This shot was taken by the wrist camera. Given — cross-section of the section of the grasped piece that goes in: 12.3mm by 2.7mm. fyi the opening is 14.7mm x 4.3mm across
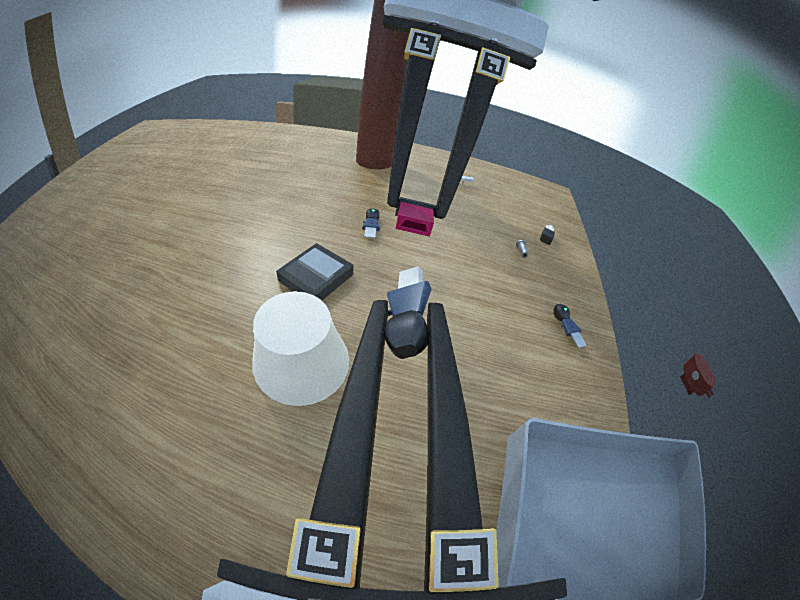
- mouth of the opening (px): (414, 225)
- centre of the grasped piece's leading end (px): (410, 271)
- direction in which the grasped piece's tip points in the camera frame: [0.06, -0.60, 0.80]
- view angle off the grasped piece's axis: 32°
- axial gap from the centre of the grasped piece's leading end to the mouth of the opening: 28.9 mm
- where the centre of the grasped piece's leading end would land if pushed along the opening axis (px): (411, 242)
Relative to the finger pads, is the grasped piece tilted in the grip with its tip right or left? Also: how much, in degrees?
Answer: 0°
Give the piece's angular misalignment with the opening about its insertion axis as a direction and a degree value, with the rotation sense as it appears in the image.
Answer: anticlockwise 34 deg
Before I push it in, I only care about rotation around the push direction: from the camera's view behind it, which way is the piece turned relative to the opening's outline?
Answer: Counterclockwise
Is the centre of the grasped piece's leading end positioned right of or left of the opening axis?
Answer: left
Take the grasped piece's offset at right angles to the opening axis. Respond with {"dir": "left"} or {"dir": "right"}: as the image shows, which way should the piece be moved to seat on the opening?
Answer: {"dir": "right"}
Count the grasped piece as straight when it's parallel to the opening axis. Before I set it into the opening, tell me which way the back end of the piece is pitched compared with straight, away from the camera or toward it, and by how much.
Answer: Toward the camera by 2°
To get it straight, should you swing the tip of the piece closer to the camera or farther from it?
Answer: closer
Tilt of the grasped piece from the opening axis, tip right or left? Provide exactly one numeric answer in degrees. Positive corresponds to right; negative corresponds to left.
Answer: 0
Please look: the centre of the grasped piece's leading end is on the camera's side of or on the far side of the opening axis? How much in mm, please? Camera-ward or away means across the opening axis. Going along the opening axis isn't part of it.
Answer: far side, 10.6 mm
